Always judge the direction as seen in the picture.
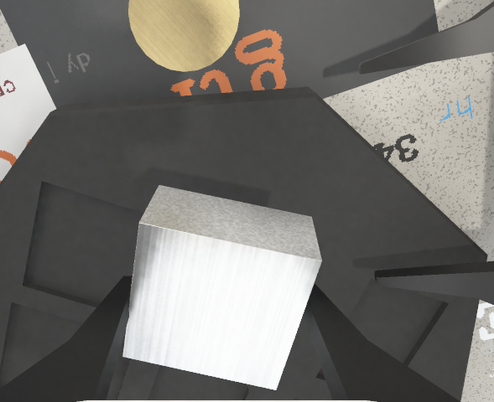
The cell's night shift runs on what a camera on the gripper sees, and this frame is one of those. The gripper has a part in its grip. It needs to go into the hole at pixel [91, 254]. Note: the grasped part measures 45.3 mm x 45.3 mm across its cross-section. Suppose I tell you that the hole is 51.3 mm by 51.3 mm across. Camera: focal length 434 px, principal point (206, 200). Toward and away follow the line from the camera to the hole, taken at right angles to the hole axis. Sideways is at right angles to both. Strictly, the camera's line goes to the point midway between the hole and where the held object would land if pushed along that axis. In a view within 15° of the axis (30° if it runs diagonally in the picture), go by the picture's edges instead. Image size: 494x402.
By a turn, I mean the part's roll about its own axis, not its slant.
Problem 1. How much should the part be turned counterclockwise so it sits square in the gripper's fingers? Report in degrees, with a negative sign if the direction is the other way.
+10
